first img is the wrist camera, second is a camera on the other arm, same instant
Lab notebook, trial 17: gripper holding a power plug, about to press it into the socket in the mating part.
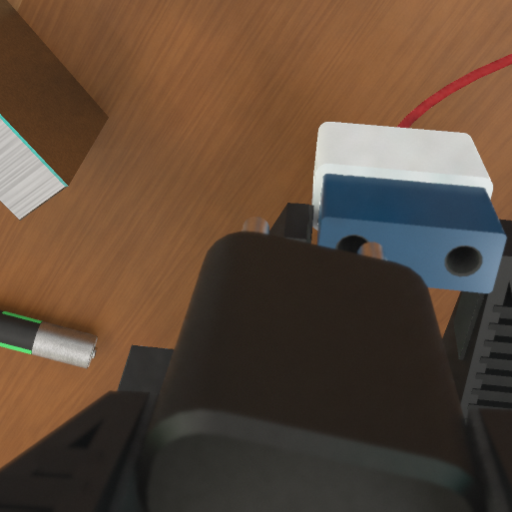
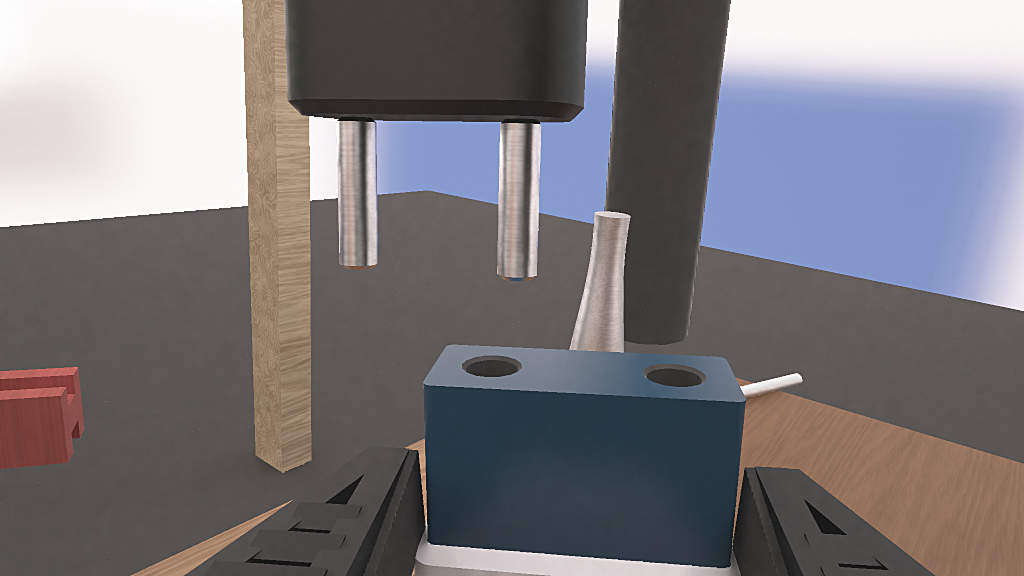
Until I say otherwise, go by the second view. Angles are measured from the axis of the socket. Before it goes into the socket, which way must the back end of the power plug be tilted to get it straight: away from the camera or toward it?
The back end must be tilted 4° toward the camera.

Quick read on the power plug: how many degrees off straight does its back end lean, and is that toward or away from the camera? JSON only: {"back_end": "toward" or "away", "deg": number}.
{"back_end": "away", "deg": 4}

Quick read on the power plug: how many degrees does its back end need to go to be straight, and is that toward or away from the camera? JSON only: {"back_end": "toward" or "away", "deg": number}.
{"back_end": "toward", "deg": 4}

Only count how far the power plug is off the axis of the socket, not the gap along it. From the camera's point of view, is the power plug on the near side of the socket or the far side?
The far side.

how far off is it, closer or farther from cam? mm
farther, 8.3 mm

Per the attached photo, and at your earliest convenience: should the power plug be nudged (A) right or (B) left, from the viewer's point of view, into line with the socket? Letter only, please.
A

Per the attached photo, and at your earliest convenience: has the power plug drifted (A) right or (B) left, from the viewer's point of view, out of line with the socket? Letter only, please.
B

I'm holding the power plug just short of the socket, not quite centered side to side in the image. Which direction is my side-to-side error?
Leftward.
